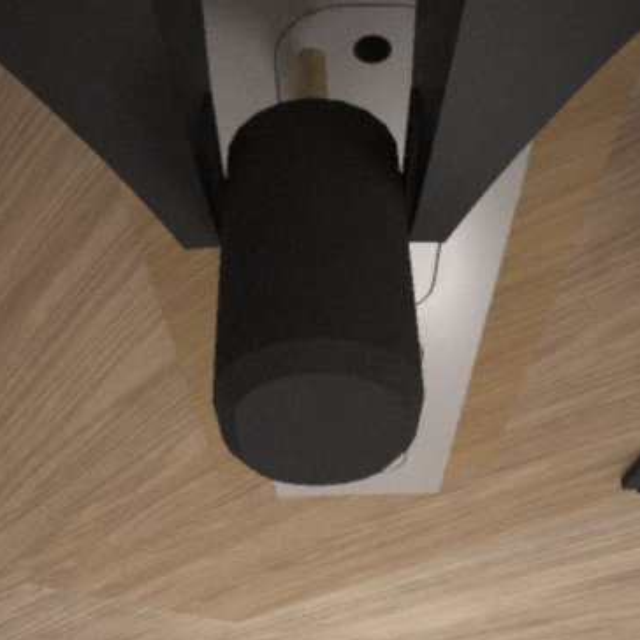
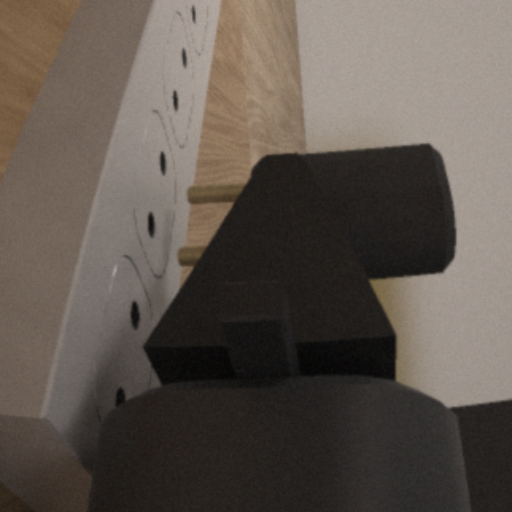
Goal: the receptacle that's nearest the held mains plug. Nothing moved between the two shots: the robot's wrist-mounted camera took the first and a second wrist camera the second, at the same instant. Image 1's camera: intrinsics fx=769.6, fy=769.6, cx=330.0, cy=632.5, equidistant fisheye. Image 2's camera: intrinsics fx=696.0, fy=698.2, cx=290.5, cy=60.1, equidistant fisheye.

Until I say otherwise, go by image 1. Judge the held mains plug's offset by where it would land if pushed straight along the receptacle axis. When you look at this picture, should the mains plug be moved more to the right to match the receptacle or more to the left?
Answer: right
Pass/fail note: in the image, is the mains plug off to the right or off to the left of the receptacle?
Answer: Off to the left
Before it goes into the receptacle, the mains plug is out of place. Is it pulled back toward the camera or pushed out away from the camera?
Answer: Pulled back
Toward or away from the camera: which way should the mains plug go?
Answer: Away from the camera
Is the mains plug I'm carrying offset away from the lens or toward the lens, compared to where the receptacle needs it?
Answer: It's offset toward the lens.
